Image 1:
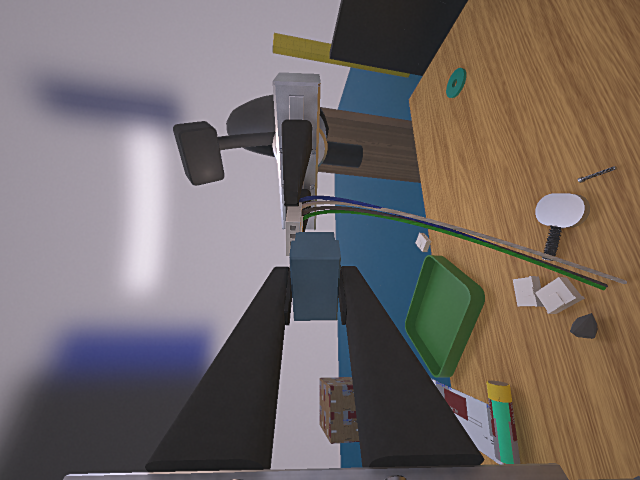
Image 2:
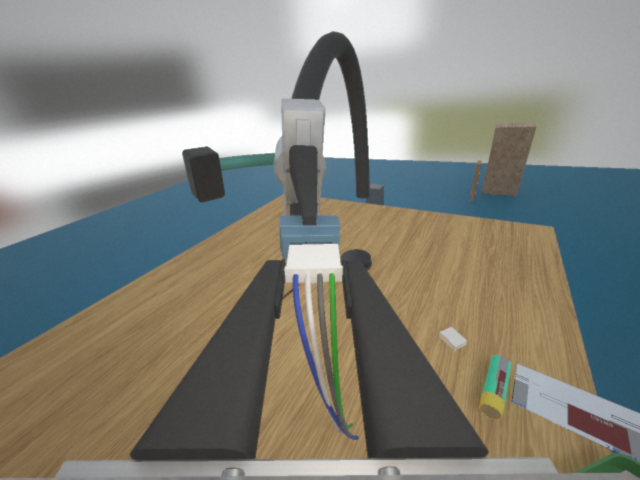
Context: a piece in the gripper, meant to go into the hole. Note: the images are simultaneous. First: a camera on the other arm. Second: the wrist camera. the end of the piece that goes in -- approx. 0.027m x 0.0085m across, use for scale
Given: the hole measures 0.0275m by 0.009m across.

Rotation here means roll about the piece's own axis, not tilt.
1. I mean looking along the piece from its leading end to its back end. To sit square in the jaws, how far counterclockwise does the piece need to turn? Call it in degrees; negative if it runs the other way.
2.4
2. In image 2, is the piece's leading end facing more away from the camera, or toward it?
Away
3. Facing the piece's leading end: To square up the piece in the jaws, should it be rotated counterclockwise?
Yes
